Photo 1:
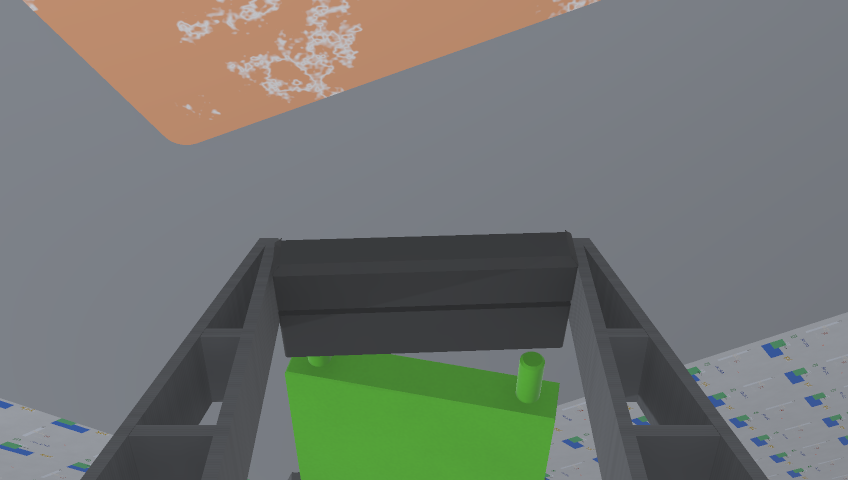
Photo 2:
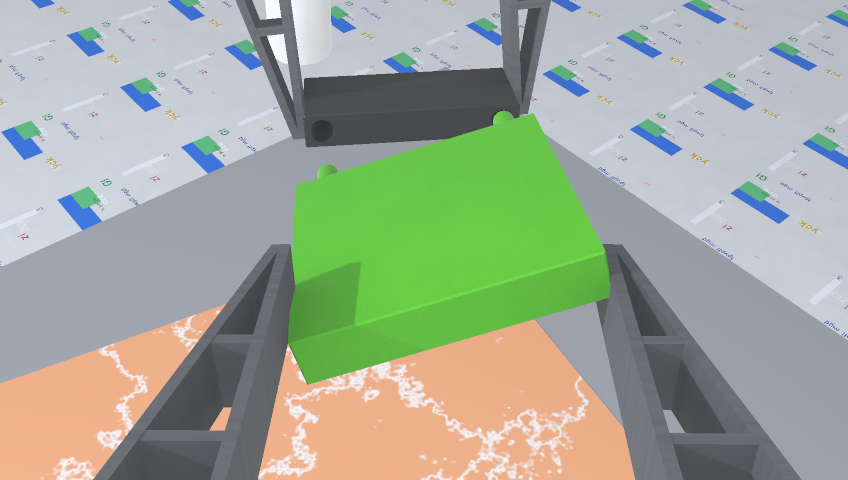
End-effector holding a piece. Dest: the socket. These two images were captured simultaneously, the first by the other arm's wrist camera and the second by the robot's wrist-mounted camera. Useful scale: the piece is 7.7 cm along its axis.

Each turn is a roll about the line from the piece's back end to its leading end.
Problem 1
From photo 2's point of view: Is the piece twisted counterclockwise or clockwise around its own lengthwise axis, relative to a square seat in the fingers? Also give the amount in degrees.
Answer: Counterclockwise, 15°
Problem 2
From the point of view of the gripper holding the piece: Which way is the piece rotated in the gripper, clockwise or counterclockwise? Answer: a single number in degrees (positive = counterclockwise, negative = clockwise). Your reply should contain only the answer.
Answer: 15
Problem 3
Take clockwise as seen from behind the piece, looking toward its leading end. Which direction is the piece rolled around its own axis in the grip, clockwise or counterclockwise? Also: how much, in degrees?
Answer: Counterclockwise, 15°
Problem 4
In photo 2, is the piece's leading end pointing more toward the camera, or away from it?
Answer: Away
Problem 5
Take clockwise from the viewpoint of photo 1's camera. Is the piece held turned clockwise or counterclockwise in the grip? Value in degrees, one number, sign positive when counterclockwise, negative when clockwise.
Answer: -15
